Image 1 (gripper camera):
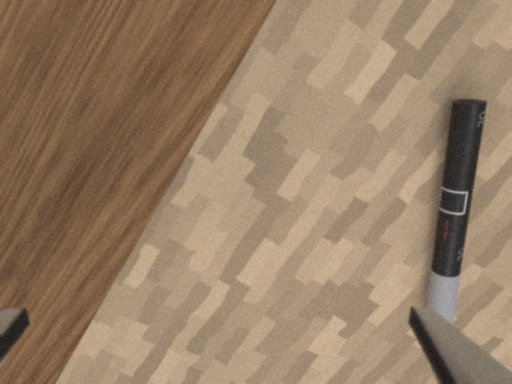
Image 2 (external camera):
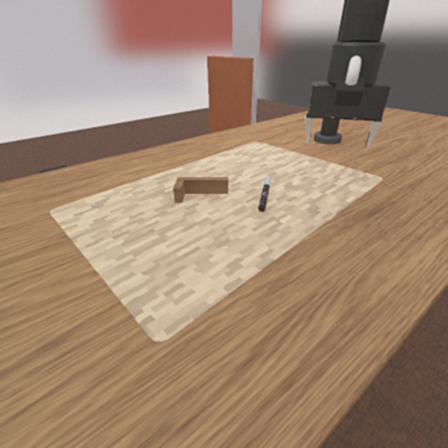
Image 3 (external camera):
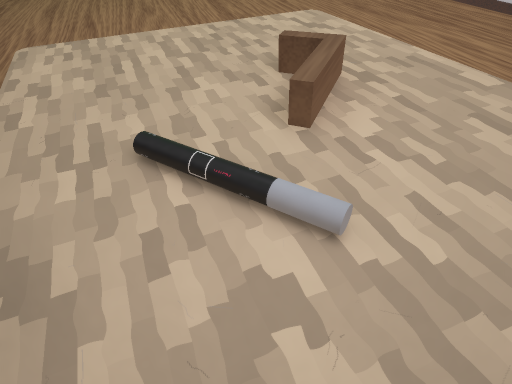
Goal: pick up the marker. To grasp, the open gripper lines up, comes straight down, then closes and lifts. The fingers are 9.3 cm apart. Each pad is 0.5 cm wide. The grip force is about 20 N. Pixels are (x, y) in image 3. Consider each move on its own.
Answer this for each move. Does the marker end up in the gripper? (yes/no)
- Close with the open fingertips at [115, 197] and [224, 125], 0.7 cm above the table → yes
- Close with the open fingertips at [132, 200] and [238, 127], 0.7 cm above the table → yes
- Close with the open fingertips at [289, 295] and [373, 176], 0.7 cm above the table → yes
